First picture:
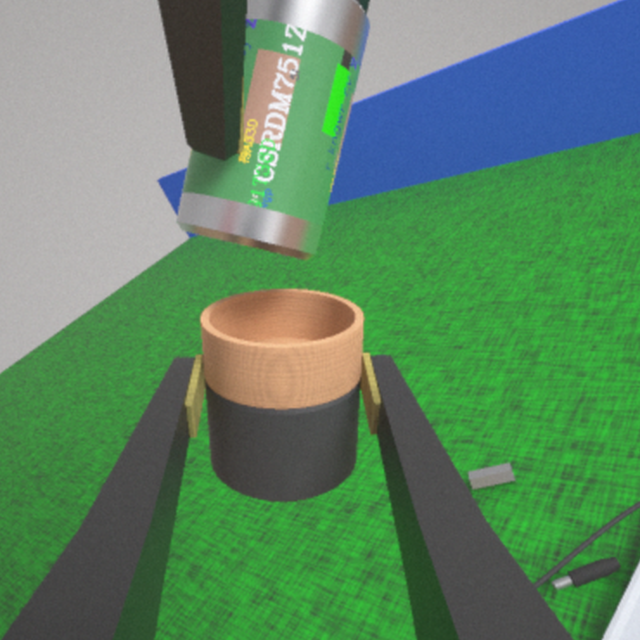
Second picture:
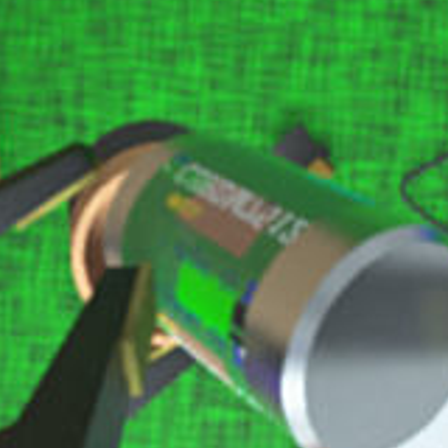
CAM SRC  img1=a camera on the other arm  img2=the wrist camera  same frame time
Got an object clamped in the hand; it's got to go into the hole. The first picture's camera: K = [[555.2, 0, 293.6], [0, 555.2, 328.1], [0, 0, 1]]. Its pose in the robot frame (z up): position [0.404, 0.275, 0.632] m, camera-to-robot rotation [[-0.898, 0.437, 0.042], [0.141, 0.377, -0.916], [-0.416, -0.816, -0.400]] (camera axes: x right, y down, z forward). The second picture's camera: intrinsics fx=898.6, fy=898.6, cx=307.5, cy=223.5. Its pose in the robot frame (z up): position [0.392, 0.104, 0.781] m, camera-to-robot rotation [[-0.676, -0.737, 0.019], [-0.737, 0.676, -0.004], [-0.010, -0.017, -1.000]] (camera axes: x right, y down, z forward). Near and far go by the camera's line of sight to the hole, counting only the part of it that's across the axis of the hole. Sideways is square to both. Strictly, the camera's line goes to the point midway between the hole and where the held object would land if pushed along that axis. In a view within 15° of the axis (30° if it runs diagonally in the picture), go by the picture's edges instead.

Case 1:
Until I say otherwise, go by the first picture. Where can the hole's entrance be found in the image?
(282, 314)
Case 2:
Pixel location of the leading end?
(245, 245)
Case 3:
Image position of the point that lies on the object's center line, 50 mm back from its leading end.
(286, 64)
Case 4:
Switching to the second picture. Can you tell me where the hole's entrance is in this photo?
(174, 254)
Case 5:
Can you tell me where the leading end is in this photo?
(189, 222)
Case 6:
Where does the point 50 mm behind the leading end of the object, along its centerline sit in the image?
(335, 314)
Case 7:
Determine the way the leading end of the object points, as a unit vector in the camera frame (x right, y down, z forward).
[-0.59, -0.30, 0.75]
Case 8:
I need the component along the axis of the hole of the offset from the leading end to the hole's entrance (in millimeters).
17.7 mm
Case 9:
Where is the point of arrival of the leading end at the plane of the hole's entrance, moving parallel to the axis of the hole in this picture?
(177, 200)
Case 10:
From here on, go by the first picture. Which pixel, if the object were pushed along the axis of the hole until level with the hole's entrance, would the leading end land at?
(247, 304)
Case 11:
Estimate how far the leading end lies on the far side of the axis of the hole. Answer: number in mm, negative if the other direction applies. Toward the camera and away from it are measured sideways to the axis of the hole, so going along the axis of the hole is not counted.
+8.4
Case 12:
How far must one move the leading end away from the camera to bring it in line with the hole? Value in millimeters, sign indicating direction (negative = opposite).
-8.4
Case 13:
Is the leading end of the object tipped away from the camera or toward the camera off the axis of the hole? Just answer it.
toward
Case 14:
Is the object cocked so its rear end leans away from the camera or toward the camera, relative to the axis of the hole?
away
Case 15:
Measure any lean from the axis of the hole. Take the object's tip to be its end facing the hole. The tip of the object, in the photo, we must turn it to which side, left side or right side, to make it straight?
right
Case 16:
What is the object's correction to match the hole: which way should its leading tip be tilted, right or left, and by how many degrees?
Right, 14 degrees
